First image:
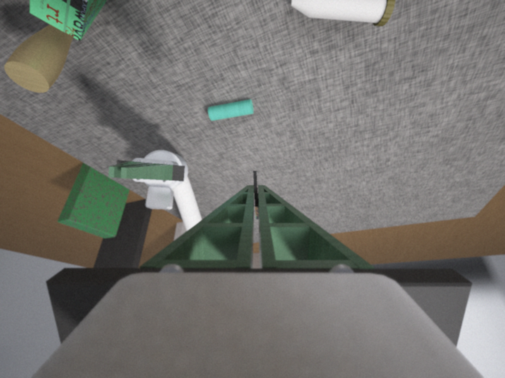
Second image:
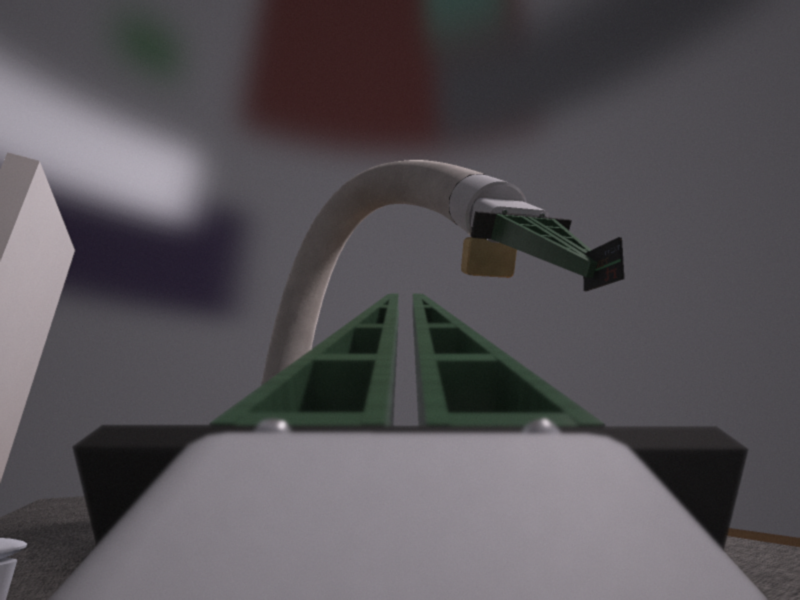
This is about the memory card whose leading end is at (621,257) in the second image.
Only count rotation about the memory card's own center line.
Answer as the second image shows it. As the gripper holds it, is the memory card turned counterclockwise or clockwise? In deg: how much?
2.6° clockwise
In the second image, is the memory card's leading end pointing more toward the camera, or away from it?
toward
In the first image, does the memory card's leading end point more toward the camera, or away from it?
away
